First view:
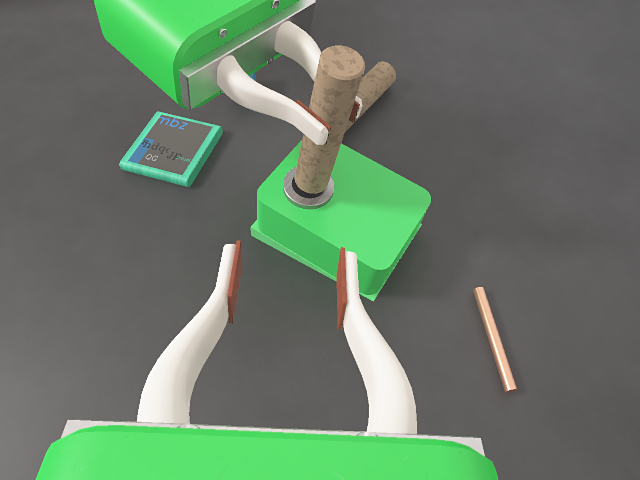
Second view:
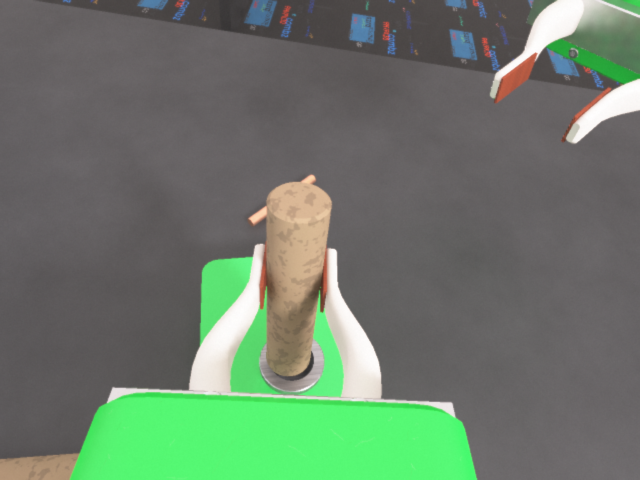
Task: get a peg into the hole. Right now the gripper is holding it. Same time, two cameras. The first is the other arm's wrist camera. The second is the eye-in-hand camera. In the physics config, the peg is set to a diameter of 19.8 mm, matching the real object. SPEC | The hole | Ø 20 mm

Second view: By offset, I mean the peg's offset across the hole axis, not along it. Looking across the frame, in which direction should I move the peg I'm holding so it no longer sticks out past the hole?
To the right.

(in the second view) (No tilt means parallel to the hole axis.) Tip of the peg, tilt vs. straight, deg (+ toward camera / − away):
5°

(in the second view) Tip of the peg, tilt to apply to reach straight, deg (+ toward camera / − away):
-5°
